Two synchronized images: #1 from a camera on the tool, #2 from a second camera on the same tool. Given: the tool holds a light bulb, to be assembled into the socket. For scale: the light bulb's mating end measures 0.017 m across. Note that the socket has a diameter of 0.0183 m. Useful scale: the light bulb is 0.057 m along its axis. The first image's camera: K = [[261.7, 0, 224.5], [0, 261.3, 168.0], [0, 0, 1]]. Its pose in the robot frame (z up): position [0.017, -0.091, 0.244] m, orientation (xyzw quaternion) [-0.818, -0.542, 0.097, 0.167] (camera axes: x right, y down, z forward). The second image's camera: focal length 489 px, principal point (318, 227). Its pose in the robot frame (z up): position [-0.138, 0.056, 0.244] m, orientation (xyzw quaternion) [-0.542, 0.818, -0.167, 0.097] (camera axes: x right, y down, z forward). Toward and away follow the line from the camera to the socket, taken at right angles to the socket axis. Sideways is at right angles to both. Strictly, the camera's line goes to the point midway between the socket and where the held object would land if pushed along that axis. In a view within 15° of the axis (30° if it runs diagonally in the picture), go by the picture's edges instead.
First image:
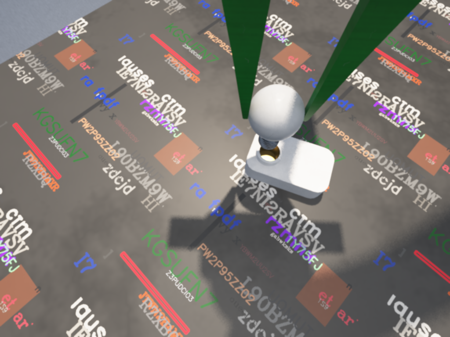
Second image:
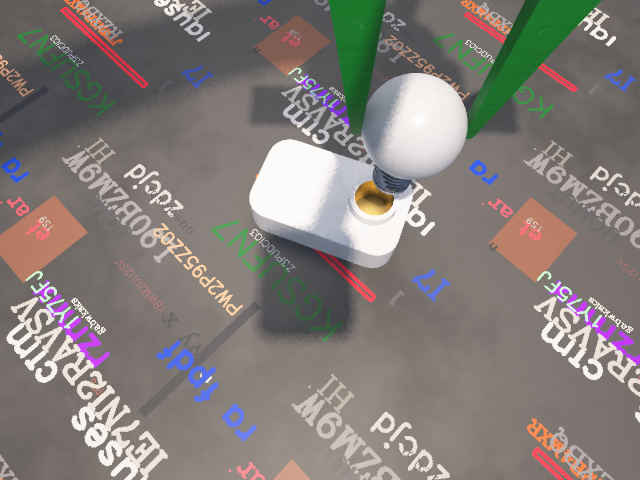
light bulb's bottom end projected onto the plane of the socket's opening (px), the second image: (384, 197)
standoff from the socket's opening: 1.94 cm
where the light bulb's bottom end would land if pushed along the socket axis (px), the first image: (264, 151)
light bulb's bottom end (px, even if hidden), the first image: (268, 140)
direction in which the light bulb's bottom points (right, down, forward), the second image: [-0.07, 0.38, 0.92]

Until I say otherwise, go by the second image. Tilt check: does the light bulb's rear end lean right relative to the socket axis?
yes
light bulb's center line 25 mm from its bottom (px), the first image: (272, 124)
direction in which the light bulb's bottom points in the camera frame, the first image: [0.03, 0.38, 0.93]

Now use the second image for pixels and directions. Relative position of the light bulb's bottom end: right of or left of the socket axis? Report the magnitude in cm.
0.44 cm right

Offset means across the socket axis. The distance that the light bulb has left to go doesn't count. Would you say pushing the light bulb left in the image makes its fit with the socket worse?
No
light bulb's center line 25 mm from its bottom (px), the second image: (404, 147)
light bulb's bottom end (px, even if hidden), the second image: (390, 178)
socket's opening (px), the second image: (374, 197)
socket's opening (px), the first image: (269, 151)
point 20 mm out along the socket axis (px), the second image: (380, 177)

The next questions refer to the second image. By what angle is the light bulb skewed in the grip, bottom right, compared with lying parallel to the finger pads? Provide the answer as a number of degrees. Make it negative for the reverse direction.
-2.7

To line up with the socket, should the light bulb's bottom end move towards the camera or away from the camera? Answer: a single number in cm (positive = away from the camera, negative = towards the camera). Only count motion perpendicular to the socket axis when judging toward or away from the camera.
-0.15

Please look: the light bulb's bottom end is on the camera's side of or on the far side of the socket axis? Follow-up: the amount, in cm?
0.15 cm to the far side
